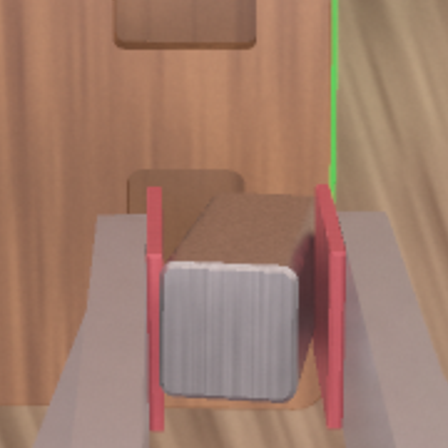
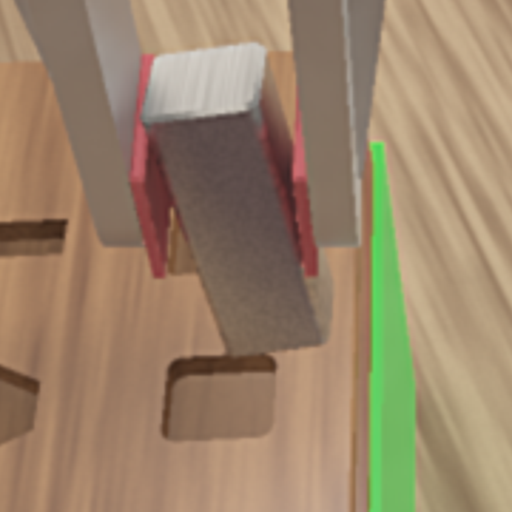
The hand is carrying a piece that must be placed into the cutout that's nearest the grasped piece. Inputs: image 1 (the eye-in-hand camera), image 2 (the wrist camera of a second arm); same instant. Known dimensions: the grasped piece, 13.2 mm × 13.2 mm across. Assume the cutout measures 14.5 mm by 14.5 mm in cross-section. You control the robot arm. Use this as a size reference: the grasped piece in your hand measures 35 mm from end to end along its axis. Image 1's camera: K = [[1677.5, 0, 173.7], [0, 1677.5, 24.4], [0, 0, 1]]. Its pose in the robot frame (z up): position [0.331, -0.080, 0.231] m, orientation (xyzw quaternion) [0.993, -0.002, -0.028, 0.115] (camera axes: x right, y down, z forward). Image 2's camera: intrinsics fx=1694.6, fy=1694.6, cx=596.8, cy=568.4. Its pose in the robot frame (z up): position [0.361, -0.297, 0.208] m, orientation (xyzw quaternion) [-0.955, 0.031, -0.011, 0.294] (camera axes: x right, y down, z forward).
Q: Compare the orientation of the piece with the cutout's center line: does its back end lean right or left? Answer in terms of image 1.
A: left

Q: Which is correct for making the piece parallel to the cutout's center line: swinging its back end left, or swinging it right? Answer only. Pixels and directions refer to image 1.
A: right

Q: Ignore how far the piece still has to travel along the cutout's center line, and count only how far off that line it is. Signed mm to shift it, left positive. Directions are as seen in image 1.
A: 9.7 mm

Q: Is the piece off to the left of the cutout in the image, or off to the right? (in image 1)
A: It's off to the right.

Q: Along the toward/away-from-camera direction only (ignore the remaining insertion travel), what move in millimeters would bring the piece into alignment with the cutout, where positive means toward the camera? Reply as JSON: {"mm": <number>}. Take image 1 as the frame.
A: {"mm": -2.3}

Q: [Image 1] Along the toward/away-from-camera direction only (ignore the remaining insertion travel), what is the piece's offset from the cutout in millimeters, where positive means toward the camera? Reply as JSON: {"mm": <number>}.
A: {"mm": 2.3}

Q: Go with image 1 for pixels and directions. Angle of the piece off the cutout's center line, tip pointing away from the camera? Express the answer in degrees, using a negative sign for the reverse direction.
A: +7

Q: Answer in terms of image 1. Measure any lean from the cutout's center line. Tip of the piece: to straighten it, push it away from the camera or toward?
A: Toward
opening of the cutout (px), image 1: (186, 225)
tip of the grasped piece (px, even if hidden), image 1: (267, 249)
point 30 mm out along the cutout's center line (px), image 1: (172, 324)
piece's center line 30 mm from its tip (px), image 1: (233, 320)
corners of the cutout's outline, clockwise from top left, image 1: (126, 168), (245, 169), (245, 282), (128, 280)
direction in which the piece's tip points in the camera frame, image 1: [0.16, -0.10, 0.98]
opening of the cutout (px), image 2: (219, 396)
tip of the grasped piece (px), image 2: (281, 319)
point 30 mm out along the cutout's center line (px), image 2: (172, 229)
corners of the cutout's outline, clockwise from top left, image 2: (168, 357), (277, 352), (273, 437), (159, 442)
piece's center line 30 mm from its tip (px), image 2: (214, 114)
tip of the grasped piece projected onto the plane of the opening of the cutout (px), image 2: (295, 383)
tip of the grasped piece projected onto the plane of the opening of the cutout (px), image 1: (267, 213)

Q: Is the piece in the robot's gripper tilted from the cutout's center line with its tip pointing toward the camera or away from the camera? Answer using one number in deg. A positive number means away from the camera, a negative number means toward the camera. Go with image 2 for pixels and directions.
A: -9

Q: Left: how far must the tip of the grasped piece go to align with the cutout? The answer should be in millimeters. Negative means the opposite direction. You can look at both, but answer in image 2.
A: +10.0

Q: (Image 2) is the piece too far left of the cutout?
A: no
